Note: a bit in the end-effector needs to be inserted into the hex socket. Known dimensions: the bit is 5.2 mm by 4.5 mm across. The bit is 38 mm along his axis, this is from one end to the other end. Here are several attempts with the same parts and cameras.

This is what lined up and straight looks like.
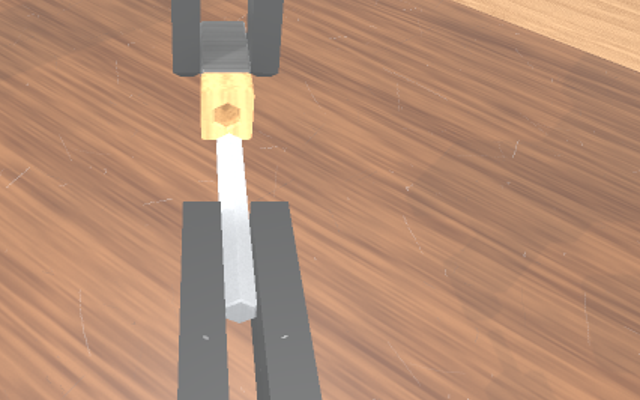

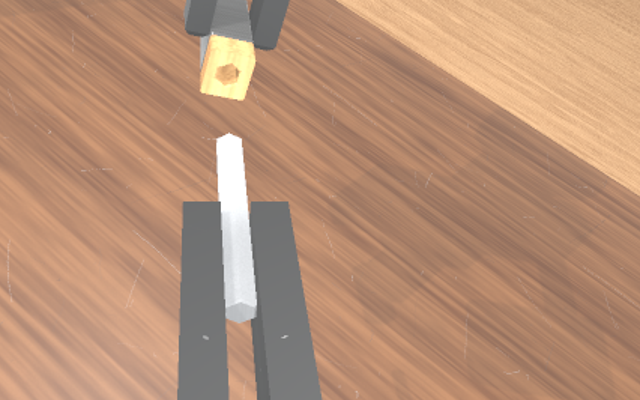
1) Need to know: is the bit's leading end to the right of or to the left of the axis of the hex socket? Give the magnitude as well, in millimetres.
1 mm left

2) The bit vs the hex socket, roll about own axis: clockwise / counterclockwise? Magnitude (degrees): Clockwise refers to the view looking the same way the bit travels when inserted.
13° counterclockwise

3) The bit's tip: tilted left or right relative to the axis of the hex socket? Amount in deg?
0°
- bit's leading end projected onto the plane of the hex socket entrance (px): (223, 67)

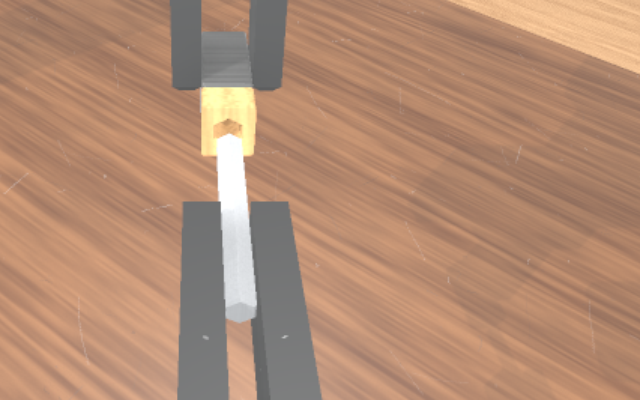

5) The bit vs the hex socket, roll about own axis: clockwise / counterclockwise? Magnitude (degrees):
0°

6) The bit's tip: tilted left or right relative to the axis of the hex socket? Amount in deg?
0°
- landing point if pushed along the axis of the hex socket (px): (228, 132)

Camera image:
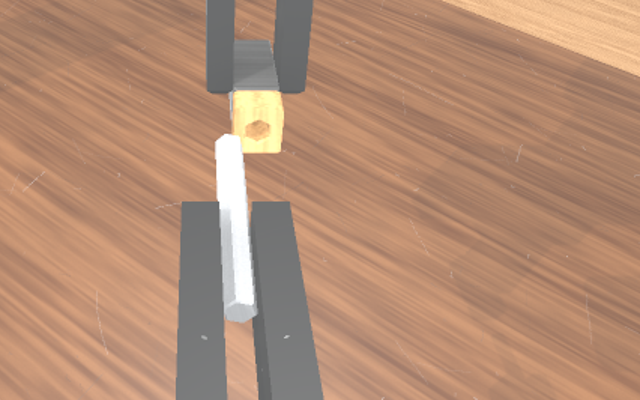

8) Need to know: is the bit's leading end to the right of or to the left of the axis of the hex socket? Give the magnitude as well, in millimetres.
6 mm left

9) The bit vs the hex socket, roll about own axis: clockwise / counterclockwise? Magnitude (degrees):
14° counterclockwise

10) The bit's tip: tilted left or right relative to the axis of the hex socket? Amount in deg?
0°
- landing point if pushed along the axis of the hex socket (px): (226, 101)

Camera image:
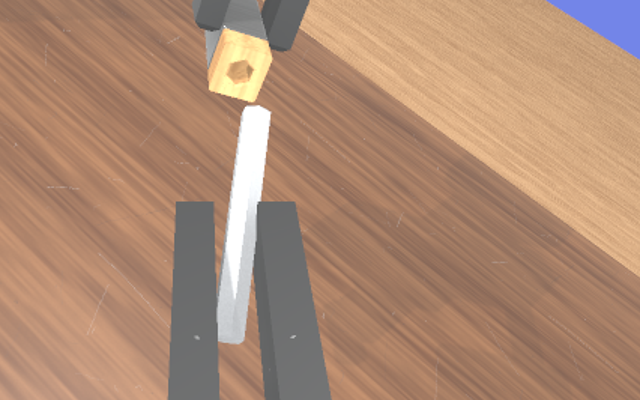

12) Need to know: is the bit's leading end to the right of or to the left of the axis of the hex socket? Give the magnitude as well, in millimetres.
2 mm right

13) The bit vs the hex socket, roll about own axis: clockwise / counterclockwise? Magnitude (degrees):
7° counterclockwise

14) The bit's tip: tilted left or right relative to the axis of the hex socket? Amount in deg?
15° right
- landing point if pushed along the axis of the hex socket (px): (246, 56)

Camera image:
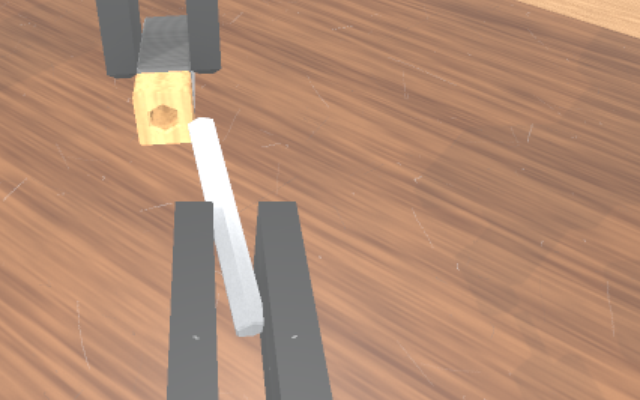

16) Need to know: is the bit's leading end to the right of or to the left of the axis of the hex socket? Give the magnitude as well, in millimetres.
7 mm right

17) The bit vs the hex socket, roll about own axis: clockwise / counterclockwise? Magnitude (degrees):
3° counterclockwise

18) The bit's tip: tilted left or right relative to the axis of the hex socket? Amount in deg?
11° left
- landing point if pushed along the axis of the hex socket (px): (200, 117)

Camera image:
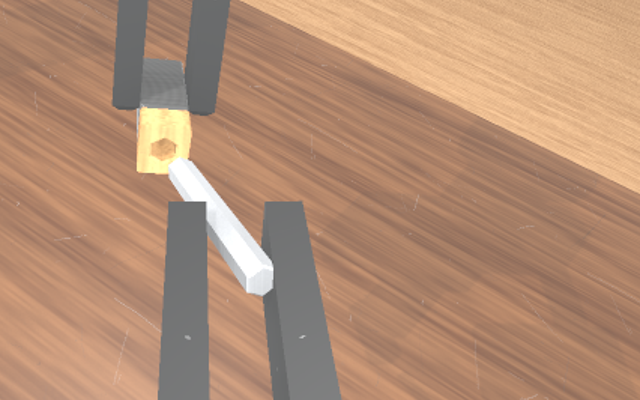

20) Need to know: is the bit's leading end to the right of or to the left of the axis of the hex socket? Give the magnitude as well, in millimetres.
3 mm right

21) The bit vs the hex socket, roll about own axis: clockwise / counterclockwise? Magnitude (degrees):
8° counterclockwise

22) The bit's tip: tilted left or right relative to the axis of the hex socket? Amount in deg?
14° left
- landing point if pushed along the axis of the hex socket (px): (177, 142)
